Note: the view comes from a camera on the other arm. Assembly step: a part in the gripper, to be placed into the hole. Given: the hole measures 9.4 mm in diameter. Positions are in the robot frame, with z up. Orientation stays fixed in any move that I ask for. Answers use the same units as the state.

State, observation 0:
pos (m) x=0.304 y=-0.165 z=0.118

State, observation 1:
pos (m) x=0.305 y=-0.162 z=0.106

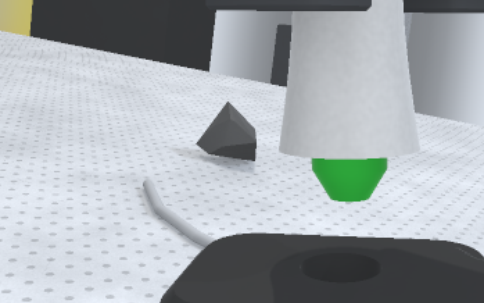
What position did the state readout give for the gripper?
x=0.305 y=-0.162 z=0.106
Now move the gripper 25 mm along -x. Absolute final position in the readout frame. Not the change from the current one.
x=0.280 y=-0.162 z=0.106
